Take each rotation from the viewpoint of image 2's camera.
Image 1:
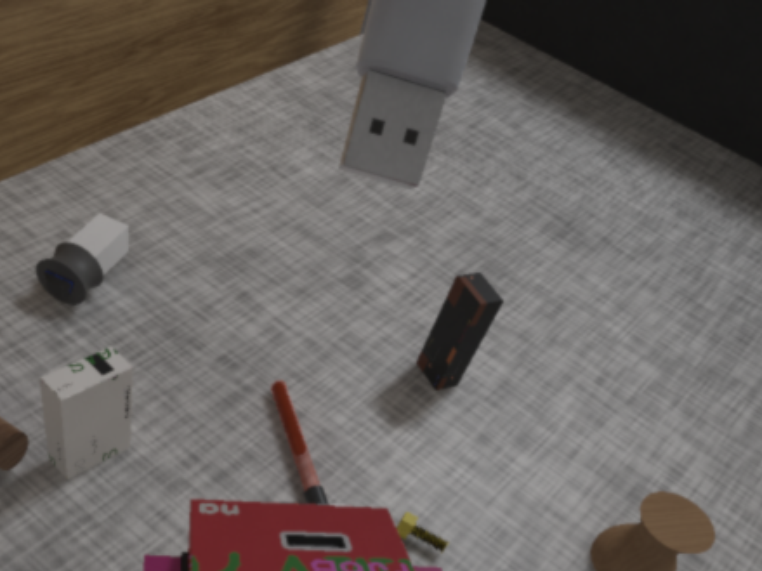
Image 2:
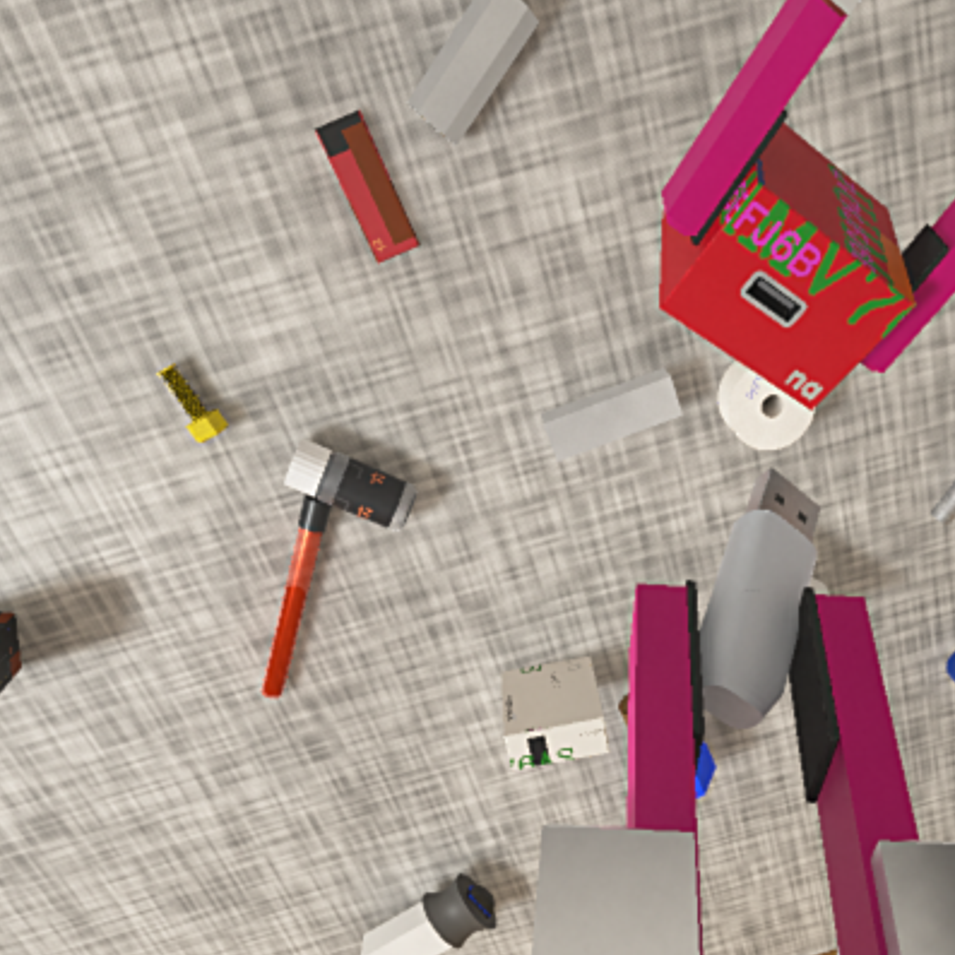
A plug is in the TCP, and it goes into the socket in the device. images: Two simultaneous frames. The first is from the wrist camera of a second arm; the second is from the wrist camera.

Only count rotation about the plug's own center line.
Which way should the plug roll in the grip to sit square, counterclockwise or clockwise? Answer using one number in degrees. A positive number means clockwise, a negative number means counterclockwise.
-31.0

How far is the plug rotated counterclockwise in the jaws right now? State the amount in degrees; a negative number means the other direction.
-31.0
